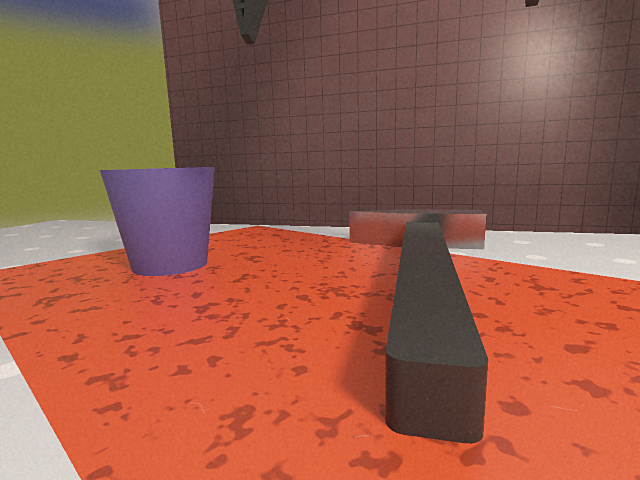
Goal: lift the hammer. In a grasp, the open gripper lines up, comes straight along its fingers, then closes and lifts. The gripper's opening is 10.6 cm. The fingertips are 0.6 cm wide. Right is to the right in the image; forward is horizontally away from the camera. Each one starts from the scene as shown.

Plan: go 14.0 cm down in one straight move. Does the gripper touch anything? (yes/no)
yes

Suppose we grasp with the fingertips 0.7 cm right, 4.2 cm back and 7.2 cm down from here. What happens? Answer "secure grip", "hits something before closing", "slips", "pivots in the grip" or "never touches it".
never touches it
